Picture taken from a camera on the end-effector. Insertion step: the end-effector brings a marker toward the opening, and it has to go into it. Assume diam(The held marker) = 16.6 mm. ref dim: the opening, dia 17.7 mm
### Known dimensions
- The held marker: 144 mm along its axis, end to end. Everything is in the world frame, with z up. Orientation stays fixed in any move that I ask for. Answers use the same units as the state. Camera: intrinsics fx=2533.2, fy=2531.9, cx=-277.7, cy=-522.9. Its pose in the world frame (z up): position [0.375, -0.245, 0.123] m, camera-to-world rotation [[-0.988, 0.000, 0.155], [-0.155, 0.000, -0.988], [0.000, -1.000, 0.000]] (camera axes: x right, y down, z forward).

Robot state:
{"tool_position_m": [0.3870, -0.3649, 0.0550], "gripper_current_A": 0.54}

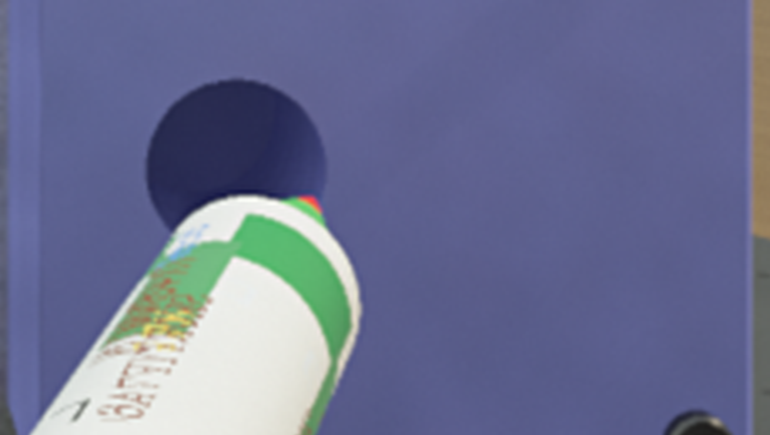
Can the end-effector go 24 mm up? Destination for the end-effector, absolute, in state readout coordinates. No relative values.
[0.3870, -0.3649, 0.0790]
